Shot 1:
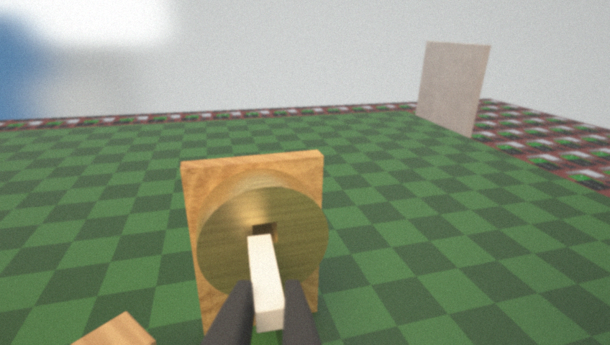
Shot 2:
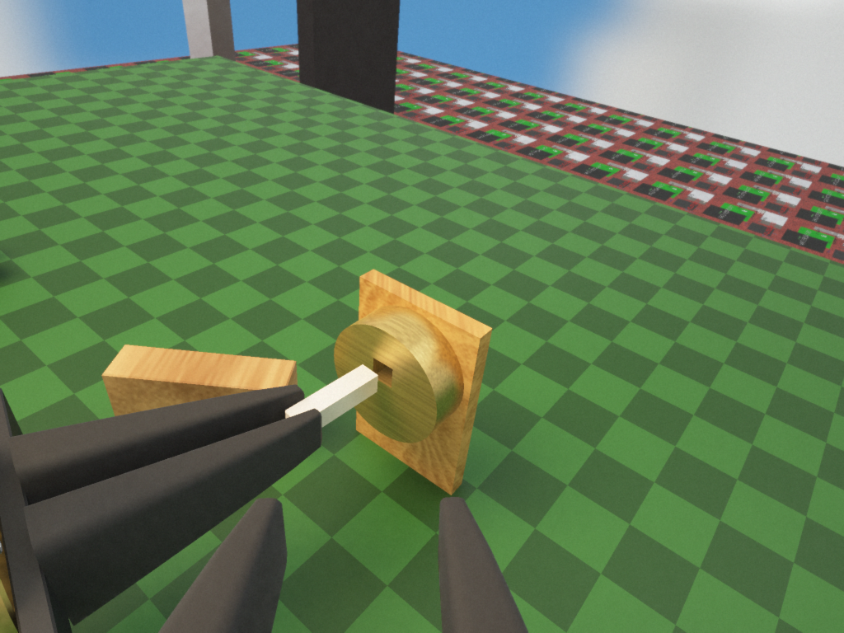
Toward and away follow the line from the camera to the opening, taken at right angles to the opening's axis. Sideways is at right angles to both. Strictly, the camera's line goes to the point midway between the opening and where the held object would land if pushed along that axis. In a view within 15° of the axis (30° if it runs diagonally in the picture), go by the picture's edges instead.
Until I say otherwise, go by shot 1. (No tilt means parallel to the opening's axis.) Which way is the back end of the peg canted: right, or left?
It's canted left.
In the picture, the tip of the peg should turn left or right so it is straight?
left
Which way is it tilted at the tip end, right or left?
right
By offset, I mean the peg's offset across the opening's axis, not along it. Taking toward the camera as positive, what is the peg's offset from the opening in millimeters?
-1 mm
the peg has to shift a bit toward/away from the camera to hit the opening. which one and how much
toward, 1 mm
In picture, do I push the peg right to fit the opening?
Yes
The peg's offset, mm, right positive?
-3 mm
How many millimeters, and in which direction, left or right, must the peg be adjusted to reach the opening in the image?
3 mm, right
